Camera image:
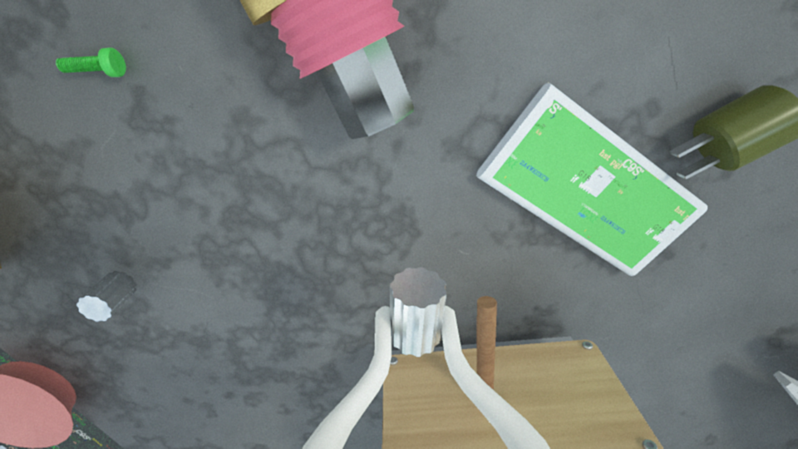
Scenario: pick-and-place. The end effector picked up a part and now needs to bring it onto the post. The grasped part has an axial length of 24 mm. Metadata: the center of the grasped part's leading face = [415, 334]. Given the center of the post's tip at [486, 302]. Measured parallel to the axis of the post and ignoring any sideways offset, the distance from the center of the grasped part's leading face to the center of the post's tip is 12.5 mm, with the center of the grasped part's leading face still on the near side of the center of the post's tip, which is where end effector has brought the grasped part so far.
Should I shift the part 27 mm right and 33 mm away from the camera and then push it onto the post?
Not yet. Swing the part's back end 7.1° left and 9.3° away from the camera, pivoting on its leading end. Then make that move, and push it straight on.
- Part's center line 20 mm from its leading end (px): [417, 294]
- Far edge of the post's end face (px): [486, 296]
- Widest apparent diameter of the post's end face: 20 px
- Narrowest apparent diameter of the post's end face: 12 px
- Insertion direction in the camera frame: [0.09, 0.88, 0.47]
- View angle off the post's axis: 51.4°
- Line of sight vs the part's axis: 37.2°
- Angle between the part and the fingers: 90.0°
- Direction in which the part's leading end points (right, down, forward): [-0.01, 0.79, 0.62]
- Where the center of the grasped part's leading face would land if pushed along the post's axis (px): [417, 360]
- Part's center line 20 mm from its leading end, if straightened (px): [410, 287]
